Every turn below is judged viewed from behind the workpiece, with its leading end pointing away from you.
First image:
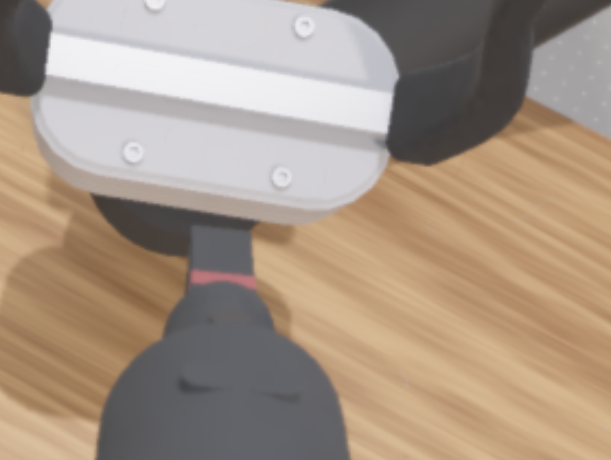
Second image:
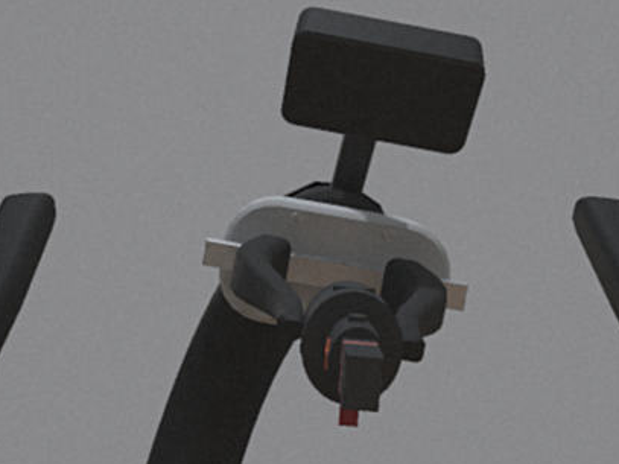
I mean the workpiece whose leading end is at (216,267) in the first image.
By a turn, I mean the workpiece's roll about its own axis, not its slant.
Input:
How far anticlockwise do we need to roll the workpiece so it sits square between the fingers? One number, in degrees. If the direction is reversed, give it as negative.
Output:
+5.5

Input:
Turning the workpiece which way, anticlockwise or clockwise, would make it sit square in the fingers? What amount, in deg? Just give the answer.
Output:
5.5° anticlockwise
